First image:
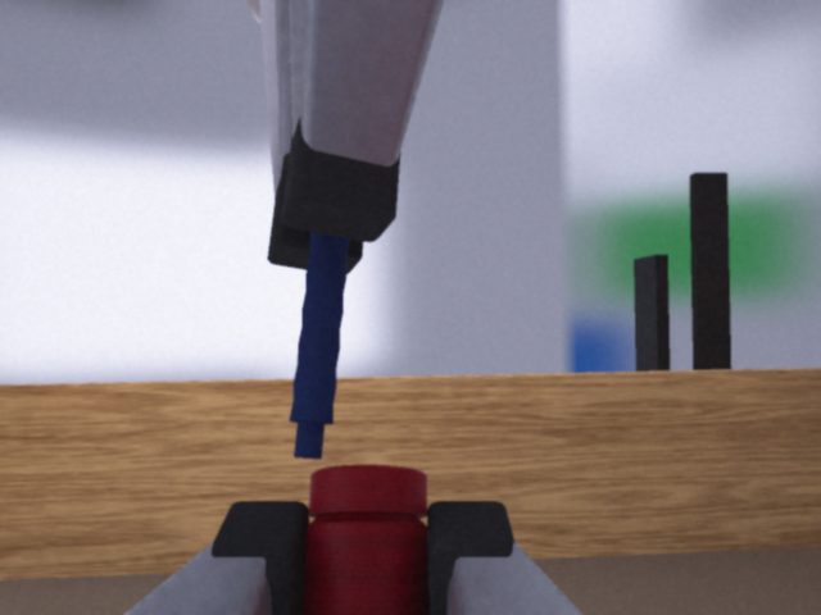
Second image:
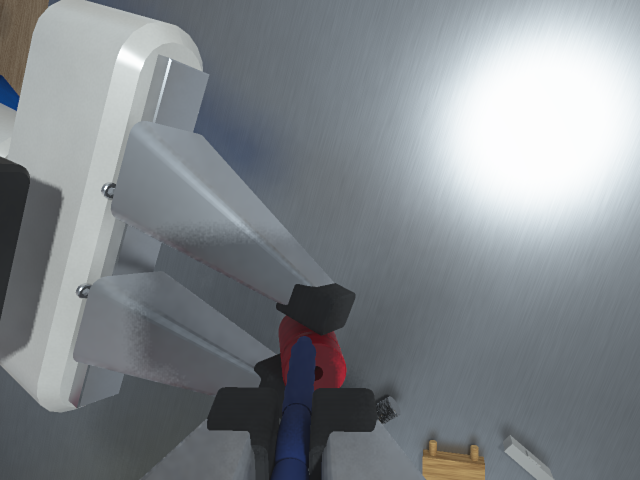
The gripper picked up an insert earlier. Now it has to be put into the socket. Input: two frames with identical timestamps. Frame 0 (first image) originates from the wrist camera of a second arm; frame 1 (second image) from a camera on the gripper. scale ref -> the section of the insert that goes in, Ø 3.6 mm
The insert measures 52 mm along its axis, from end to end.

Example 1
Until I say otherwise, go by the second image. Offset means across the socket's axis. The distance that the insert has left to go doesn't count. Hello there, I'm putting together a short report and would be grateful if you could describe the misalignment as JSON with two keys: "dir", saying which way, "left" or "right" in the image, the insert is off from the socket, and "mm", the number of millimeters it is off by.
{"dir": "left", "mm": 0.9}
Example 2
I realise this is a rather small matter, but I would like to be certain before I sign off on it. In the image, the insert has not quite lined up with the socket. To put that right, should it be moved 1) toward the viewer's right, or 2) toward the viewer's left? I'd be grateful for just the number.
1
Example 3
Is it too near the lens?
Yes
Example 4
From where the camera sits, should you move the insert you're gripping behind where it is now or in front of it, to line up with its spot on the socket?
Behind
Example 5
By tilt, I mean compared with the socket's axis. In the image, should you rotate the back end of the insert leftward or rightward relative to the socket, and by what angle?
Rightward, 8°
